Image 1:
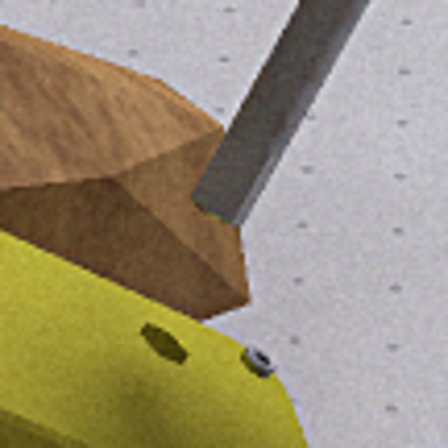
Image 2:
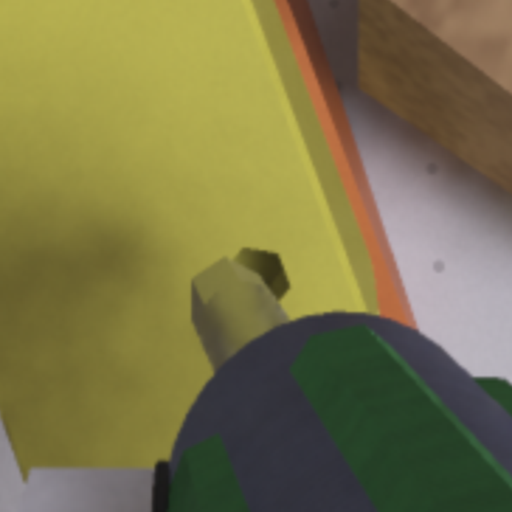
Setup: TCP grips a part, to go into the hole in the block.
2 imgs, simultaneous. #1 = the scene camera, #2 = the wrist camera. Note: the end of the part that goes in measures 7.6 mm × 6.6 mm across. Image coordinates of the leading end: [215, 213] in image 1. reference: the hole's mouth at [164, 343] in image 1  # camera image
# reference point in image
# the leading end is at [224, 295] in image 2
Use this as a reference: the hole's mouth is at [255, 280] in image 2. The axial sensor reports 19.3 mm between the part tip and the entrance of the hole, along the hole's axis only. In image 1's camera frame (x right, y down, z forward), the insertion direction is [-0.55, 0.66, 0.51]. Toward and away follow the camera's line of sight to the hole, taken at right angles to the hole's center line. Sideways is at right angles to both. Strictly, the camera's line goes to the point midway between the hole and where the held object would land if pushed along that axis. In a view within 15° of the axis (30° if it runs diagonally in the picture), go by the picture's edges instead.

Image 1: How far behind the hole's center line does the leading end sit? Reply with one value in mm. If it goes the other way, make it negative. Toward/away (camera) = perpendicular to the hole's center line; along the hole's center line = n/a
-3.3

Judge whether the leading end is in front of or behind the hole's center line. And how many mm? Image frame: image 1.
3.3 mm in front

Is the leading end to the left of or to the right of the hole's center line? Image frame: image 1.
Left

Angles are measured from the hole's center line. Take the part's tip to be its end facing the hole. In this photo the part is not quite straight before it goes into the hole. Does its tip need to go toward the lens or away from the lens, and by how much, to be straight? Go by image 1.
Away from the lens, 11°

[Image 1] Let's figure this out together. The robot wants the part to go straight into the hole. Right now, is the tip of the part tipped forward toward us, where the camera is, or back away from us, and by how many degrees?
Forward toward us, 11 degrees.

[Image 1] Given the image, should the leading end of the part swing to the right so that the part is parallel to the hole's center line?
No

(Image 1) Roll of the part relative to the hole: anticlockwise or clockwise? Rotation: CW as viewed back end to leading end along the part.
Clockwise
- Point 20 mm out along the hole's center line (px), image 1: [257, 228]
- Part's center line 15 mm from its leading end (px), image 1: [274, 107]
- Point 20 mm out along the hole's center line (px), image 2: [246, 360]
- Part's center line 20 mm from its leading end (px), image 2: [262, 362]
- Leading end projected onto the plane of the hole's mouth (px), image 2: [236, 228]
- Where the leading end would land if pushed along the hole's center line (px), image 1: [125, 325]
